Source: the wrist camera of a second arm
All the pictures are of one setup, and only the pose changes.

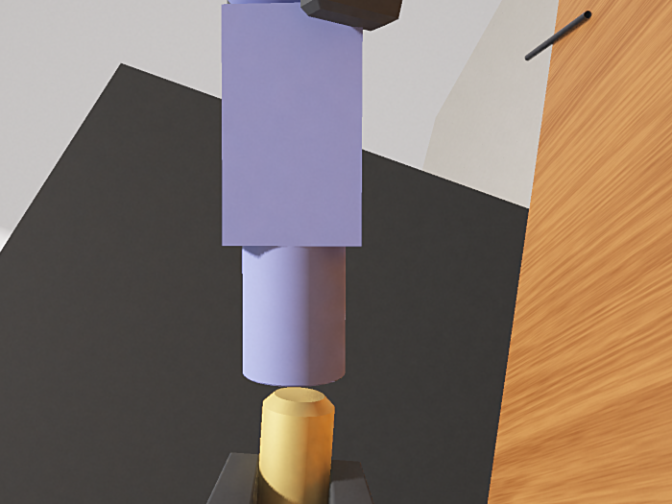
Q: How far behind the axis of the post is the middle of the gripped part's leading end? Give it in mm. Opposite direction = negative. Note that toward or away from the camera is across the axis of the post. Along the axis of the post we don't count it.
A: -2.7
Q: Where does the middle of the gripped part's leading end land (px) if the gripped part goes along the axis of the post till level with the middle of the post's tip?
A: (292, 398)
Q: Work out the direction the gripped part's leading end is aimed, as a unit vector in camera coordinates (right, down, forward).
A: [0.00, 1.00, 0.05]
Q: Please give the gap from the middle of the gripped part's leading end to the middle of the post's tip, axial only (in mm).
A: 4.7 mm

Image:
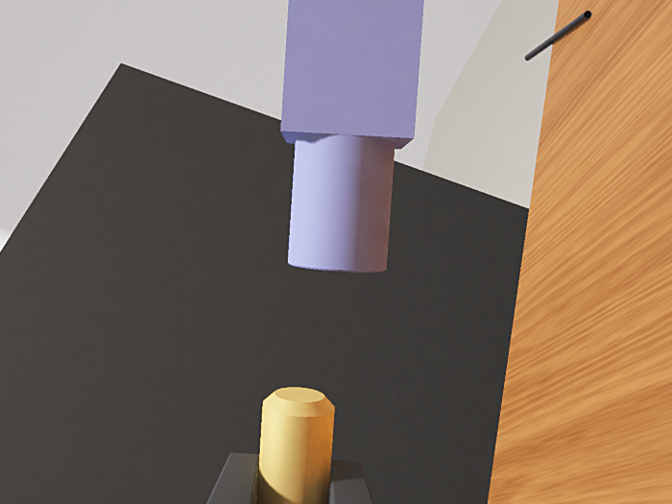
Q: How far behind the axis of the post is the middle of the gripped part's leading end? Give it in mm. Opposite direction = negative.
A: 2.9
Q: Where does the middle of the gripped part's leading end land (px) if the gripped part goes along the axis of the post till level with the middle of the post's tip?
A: (328, 392)
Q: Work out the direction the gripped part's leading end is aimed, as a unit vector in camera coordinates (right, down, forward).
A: [-0.06, 1.00, 0.05]
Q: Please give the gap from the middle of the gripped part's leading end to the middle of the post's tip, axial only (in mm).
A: 24.1 mm

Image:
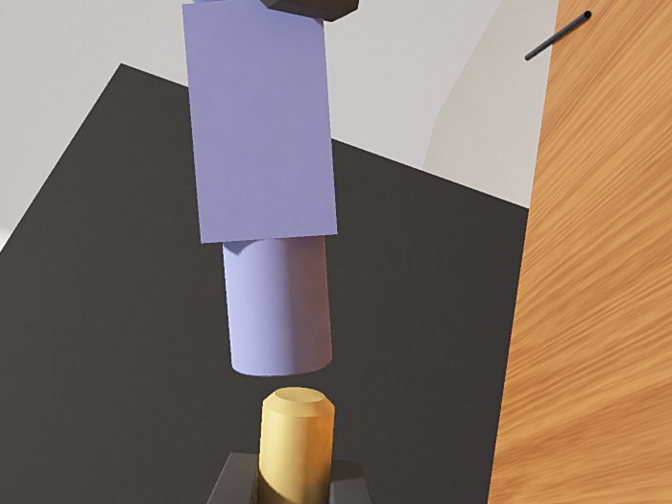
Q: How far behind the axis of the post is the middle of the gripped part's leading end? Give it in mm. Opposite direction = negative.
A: -0.8
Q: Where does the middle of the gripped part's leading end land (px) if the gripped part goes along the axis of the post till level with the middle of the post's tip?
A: (280, 394)
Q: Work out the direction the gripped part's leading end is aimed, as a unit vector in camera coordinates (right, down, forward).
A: [0.07, 0.99, 0.07]
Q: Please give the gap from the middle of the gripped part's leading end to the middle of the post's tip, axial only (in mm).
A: 6.0 mm

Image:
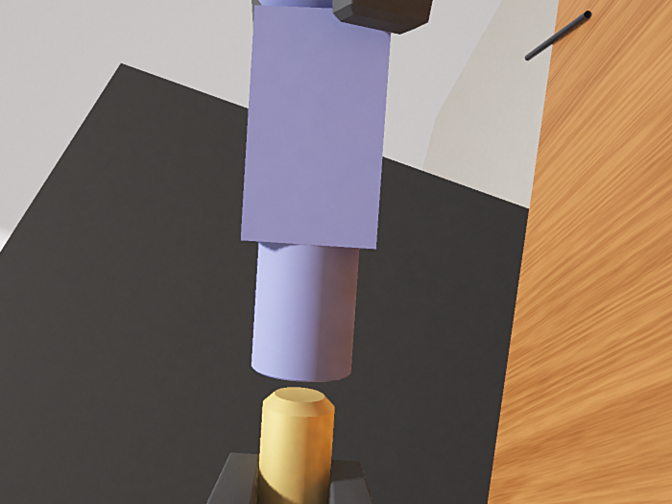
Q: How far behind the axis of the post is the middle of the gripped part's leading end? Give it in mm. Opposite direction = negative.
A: 0.0
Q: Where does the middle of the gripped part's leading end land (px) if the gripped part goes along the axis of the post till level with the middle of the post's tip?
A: (299, 394)
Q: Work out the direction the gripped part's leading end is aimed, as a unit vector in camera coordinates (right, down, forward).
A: [-0.06, 1.00, 0.05]
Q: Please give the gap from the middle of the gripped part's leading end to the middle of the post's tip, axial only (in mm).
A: 4.9 mm

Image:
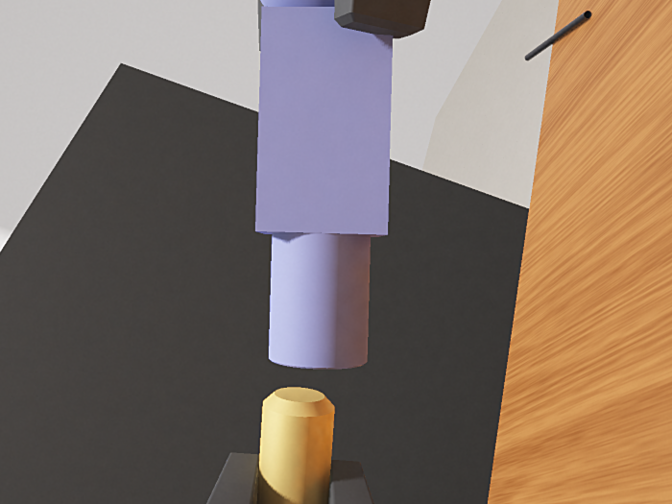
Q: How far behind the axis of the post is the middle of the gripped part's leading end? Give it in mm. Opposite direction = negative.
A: 1.5
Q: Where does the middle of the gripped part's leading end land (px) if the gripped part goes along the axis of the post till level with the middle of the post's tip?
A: (315, 393)
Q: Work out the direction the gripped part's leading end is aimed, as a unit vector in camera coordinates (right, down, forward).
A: [-0.03, 1.00, -0.01]
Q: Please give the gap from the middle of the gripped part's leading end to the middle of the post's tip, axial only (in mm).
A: 6.4 mm

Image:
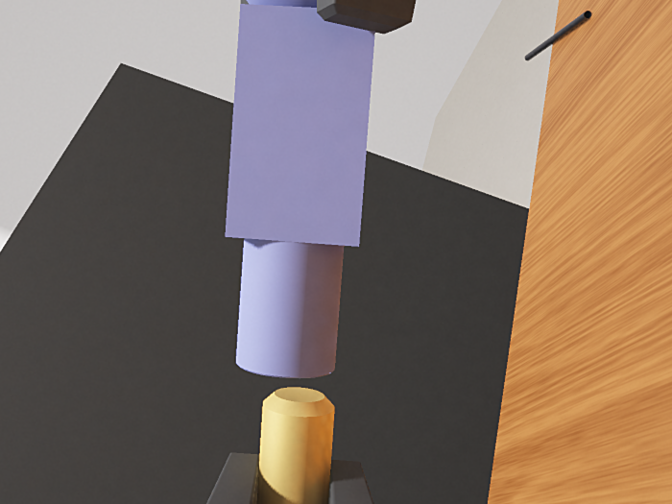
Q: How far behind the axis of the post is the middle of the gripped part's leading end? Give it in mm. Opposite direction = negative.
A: 0.7
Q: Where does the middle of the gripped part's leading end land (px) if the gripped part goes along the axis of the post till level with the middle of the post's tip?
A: (283, 392)
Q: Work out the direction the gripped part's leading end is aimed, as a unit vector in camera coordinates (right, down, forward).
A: [-0.07, 1.00, 0.05]
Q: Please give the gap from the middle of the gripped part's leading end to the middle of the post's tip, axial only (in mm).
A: 5.1 mm
